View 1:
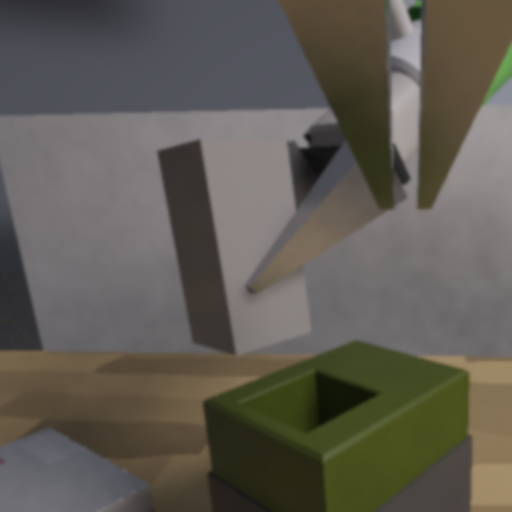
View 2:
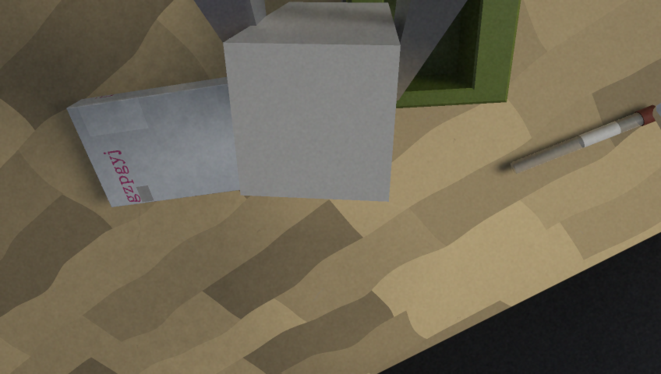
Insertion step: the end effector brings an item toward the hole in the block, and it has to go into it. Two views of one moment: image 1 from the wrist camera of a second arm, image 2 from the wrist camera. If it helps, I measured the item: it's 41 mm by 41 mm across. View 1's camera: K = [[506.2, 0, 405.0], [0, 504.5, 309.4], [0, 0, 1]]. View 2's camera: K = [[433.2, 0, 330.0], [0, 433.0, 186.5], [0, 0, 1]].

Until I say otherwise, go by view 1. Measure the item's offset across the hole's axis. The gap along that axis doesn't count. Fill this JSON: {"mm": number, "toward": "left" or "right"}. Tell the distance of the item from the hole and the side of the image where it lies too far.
{"mm": 24.1, "toward": "left"}
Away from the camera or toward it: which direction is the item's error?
Away from the camera.
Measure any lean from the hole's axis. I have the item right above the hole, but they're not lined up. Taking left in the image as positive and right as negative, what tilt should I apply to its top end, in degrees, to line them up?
-3°
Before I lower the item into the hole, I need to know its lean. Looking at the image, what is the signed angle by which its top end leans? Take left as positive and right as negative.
3°
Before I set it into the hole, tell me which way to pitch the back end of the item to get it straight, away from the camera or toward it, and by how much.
Toward the camera by 4°
